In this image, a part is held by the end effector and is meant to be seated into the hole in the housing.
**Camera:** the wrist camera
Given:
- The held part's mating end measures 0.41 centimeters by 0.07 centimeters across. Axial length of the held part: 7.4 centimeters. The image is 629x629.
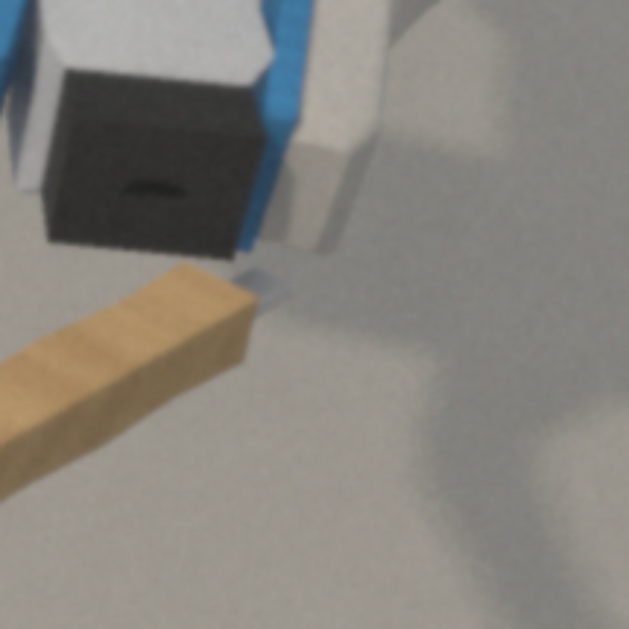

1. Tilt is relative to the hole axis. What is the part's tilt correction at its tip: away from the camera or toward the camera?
The tip needs 21° toward the camera.
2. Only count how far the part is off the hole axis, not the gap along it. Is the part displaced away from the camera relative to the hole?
Yes
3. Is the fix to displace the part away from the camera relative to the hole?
No
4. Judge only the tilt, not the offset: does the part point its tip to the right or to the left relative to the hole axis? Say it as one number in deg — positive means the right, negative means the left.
38
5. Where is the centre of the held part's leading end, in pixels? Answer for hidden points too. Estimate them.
(271, 279)
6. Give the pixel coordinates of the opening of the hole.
(155, 191)
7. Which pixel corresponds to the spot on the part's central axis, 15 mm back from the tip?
(135, 356)
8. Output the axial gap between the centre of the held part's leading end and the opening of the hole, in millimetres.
4.7
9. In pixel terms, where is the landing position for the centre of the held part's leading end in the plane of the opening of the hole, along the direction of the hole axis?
(261, 243)
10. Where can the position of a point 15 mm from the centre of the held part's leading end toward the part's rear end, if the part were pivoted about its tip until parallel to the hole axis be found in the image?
(307, 408)
